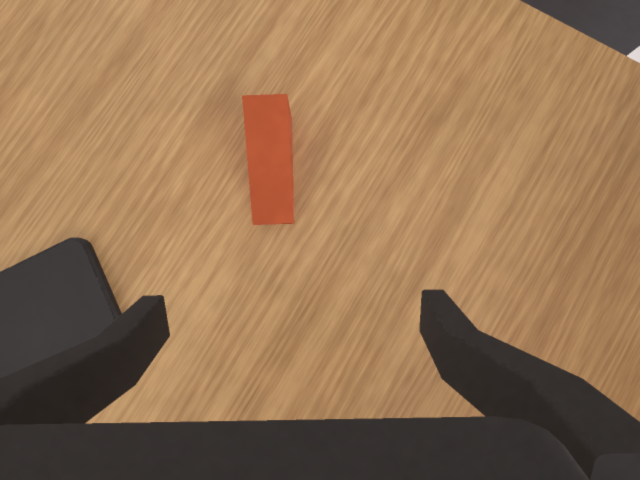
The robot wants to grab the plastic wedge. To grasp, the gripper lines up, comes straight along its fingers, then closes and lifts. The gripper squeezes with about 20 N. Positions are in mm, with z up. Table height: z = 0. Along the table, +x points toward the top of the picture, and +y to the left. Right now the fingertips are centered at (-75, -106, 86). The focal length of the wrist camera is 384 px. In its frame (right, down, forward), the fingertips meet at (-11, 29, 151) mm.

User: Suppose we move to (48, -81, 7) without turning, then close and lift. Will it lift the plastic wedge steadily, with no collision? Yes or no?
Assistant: Yes
